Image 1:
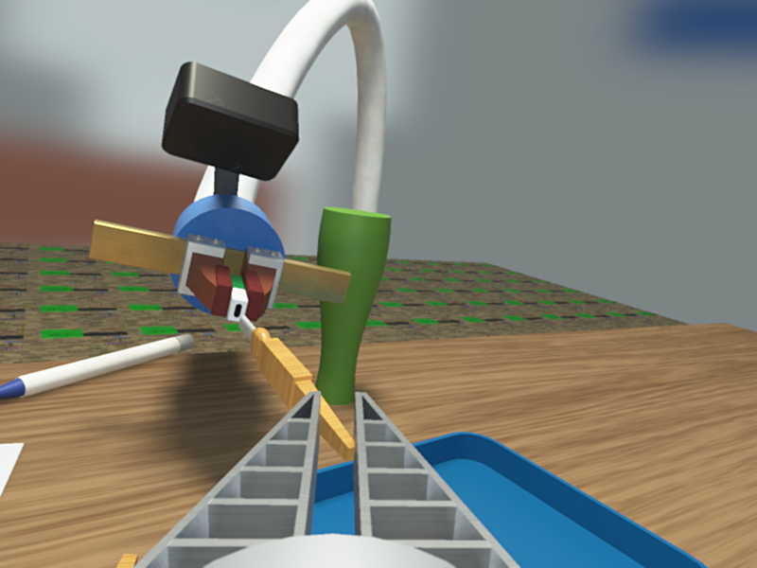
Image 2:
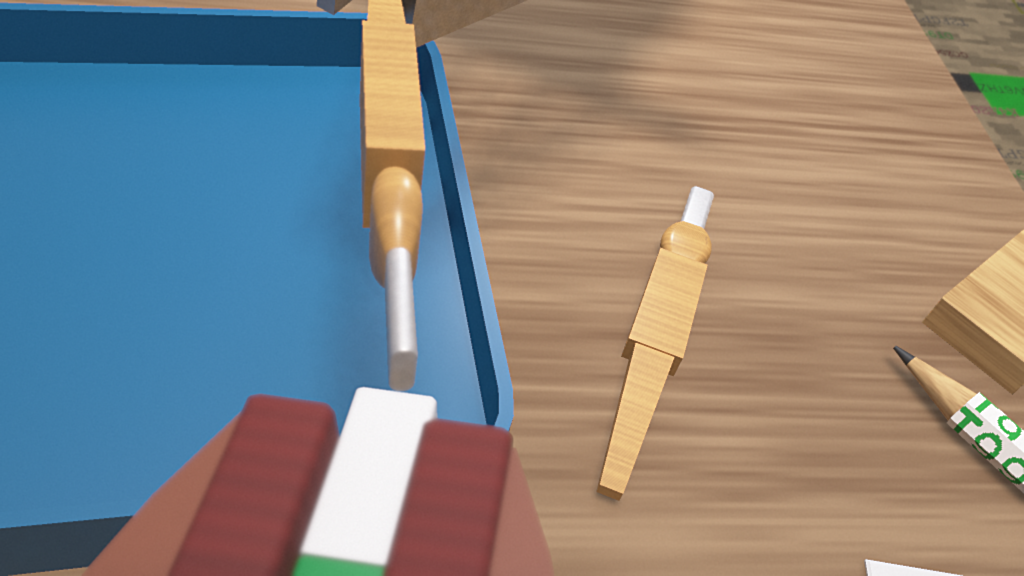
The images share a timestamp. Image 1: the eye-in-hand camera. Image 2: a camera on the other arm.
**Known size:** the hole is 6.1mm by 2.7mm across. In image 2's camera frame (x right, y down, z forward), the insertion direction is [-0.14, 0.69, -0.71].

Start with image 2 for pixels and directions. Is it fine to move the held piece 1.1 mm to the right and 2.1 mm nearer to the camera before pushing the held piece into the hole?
Not yet. Tilt the held piece's rear end 15° to the right and 5° nearer to the camera, pivoting on its tip. Roll it 7° clockwise, as seen from its rear end. Then make that move, and guide it straight in.

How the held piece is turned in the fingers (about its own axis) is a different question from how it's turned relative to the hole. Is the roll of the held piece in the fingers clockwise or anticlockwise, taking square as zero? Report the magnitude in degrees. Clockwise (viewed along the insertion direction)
9° clockwise
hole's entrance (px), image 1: [237, 310]
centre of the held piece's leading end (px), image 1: [242, 321]
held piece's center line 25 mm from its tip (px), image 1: [266, 350]
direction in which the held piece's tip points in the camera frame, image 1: [-0.53, -0.36, 0.76]
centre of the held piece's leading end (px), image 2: [402, 371]
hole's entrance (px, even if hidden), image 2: [400, 426]
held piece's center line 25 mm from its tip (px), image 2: [393, 197]
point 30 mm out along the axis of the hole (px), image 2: [466, 196]
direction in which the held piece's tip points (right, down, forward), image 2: [0.13, 0.69, -0.72]
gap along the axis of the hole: 7.1 mm
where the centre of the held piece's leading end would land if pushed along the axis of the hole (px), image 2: [382, 437]
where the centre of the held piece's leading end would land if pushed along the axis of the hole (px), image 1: [240, 315]

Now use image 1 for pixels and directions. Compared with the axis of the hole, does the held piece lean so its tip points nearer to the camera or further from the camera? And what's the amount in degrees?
8° nearer

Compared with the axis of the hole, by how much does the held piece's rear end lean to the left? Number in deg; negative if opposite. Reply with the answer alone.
-14

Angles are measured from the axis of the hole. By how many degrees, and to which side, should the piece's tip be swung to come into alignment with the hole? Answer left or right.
14 degrees, right
